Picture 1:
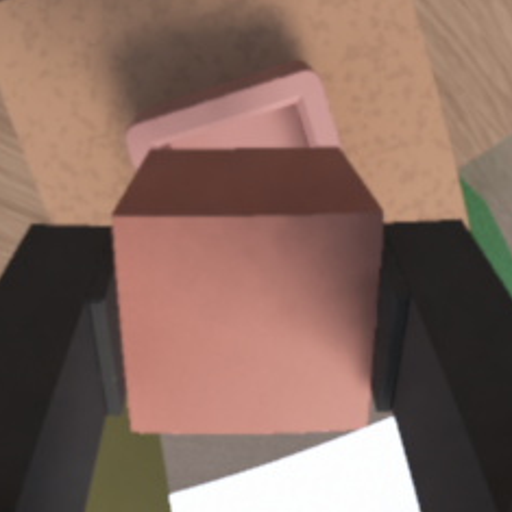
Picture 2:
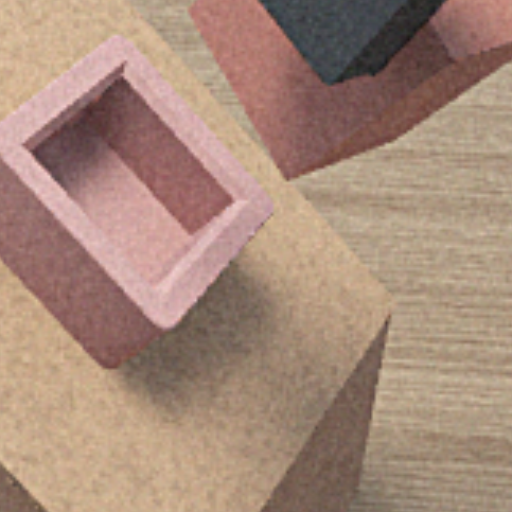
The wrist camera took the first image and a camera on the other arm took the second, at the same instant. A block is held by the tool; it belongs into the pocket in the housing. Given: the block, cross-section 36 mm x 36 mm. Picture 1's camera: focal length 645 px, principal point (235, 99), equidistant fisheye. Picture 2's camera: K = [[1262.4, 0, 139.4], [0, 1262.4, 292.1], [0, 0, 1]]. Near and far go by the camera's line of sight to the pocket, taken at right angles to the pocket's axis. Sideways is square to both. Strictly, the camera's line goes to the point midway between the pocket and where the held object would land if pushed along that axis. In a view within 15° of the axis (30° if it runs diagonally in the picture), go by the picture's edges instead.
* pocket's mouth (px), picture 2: (142, 173)
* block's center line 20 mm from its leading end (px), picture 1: (246, 277)
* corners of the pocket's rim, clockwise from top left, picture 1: (158, 148), (296, 104), (336, 233), (204, 272)
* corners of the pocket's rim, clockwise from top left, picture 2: (33, 147), (127, 70), (241, 196), (159, 285)
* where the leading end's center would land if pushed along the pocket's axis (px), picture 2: (161, 192)
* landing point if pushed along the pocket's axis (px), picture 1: (242, 173)
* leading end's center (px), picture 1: (245, 236)
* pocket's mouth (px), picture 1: (249, 192)
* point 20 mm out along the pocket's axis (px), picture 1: (251, 218)
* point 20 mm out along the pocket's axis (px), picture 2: (197, 124)

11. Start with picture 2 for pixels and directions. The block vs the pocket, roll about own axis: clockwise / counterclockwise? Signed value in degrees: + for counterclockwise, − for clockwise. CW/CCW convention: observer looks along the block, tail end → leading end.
-17

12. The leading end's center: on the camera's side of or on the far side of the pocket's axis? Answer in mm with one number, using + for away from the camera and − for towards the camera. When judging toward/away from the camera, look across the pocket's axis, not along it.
0.3
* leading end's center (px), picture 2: (294, 78)

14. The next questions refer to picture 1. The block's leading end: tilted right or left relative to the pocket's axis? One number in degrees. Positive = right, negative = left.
0
